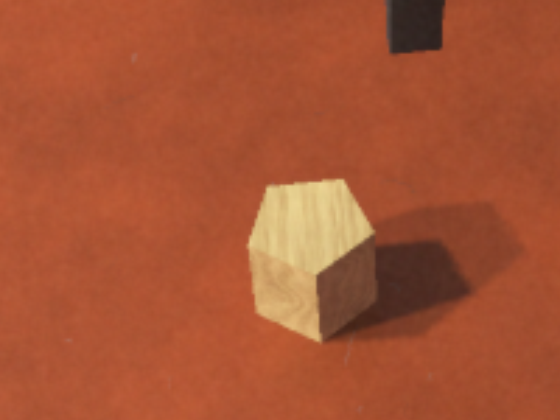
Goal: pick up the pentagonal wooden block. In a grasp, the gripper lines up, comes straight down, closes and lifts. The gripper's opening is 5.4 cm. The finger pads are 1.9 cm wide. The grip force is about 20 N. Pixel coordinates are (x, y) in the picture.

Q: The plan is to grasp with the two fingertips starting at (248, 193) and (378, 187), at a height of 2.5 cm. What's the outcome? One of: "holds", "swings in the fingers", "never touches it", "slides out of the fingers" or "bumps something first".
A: never touches it
